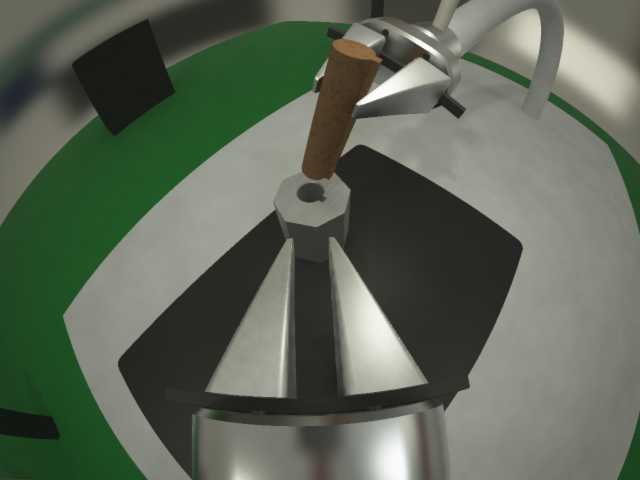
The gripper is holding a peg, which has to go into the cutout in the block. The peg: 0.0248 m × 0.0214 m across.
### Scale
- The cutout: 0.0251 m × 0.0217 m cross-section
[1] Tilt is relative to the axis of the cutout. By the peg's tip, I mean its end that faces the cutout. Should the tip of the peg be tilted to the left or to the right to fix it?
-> The tip should be tilted to the right.

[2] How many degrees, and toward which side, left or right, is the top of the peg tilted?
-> 13 degrees, right

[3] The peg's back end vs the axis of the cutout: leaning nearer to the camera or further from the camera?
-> nearer

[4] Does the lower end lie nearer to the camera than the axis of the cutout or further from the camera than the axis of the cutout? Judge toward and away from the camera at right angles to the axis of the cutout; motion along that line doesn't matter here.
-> further

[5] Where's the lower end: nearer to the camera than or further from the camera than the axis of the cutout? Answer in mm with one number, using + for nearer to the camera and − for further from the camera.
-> -8
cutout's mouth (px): [310, 191]
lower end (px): [315, 168]
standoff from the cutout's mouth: 16 mm
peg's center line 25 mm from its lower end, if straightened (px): [312, 143]
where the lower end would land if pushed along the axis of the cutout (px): [316, 183]
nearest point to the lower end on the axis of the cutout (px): [308, 177]
